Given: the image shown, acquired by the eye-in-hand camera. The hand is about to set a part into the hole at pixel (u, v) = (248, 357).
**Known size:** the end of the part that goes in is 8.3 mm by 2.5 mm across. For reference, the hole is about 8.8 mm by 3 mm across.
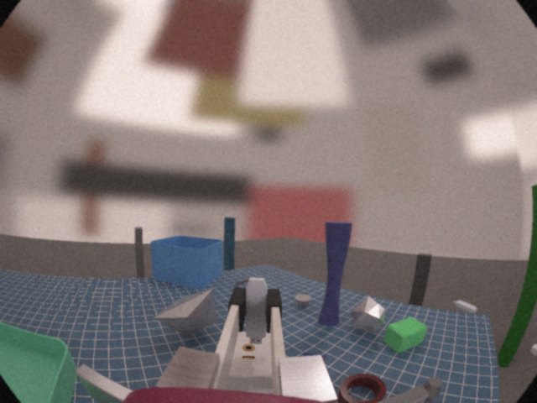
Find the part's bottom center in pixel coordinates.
(255, 343)
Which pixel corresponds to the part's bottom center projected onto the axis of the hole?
(248, 347)
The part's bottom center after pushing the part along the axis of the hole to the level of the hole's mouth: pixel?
(255, 353)
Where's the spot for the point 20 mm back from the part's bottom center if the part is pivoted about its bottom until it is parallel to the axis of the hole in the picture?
(256, 320)
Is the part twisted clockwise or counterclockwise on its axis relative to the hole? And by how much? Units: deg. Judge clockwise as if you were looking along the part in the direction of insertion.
Can't tell exactly from this view: probably between 31.0° clockwise and 1.0° counterclockwise. A closer look or another angle would help.
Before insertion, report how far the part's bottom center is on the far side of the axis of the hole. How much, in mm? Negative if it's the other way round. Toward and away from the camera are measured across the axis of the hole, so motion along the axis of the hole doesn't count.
5
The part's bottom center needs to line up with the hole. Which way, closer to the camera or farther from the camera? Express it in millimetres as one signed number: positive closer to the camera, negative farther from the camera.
5
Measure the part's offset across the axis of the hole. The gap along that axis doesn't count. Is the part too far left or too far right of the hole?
right
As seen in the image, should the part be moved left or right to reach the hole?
Left
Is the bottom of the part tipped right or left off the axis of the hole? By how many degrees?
0.3° right
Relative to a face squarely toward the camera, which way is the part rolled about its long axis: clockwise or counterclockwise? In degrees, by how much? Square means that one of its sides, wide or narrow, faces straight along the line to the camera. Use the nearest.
Hard to tell from this view: probably between 25.0° clockwise and 7.0° counterclockwise. I'd look again from closer, or from another side.
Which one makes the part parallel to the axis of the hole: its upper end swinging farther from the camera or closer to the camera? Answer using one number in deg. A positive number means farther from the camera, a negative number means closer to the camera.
-3.5
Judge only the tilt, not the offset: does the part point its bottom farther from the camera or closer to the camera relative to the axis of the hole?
Closer
